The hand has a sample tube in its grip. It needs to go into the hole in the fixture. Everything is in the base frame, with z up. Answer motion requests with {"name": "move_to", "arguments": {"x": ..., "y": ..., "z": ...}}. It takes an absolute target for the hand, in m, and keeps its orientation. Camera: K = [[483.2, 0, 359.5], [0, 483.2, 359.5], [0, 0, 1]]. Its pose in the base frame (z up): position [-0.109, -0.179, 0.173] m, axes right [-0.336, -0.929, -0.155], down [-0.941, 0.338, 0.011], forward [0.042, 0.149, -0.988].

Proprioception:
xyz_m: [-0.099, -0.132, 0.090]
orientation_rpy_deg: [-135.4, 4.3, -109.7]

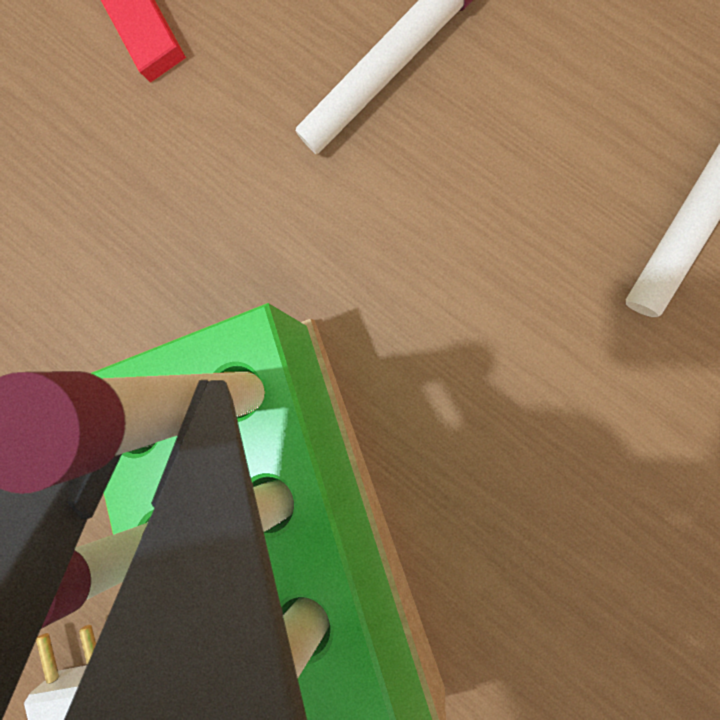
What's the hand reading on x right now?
-0.099 m
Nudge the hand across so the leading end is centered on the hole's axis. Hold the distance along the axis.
{"name": "move_to", "arguments": {"x": -0.097, "y": -0.128, "z": 0.090}}
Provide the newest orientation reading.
[-135.4, 4.3, -109.7]
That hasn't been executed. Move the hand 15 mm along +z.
{"name": "move_to", "arguments": {"x": -0.099, "y": -0.132, "z": 0.105}}
